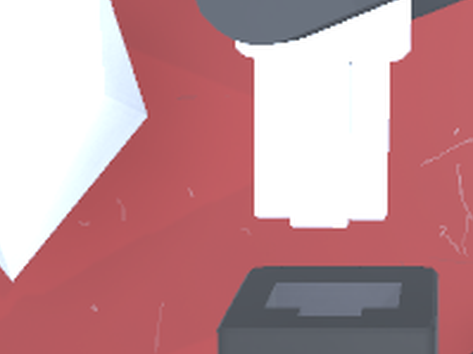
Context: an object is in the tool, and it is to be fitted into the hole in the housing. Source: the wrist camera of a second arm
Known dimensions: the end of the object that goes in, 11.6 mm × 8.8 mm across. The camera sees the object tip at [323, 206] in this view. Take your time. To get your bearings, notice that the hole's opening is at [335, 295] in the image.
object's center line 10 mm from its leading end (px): [324, 101]
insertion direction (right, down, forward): [0.00, 0.99, 0.16]
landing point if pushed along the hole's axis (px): [324, 301]
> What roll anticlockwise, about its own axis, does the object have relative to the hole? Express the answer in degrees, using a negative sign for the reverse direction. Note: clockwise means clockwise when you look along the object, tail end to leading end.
2
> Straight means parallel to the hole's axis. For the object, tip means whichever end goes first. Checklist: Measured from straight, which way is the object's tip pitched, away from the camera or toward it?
The tip is pitched 5° away from the camera.
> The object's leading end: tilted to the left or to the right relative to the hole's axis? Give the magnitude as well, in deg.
2 deg left
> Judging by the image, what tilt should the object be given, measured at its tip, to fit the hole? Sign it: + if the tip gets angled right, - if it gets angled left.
2°
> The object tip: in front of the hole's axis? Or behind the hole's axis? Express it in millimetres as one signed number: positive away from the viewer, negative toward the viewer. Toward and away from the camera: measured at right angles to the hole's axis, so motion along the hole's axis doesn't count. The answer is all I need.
-1.8
